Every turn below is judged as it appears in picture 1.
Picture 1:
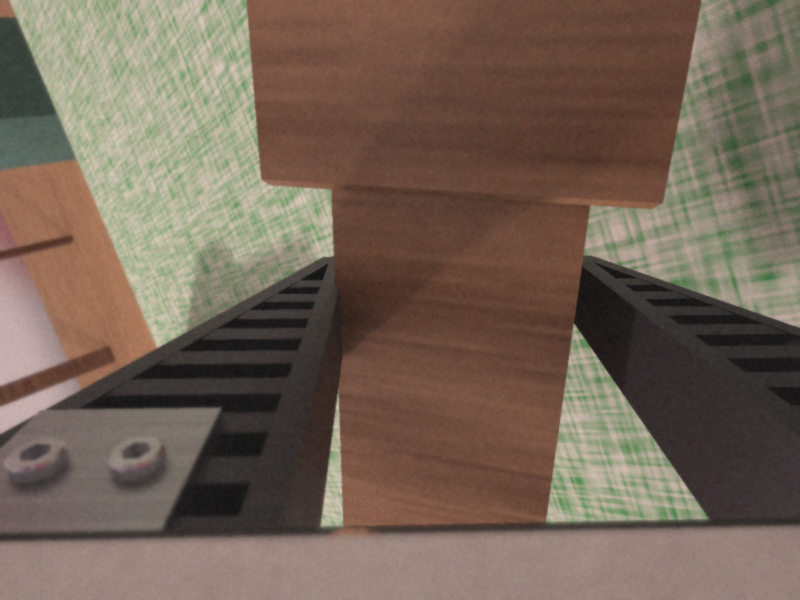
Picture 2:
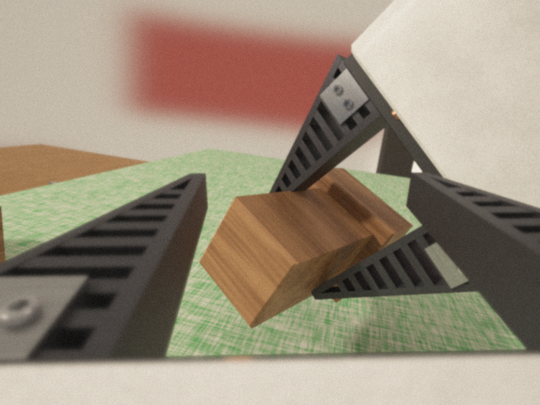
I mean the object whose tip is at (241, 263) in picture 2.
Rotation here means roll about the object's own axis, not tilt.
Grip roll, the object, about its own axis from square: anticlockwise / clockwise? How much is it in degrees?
17 deg clockwise
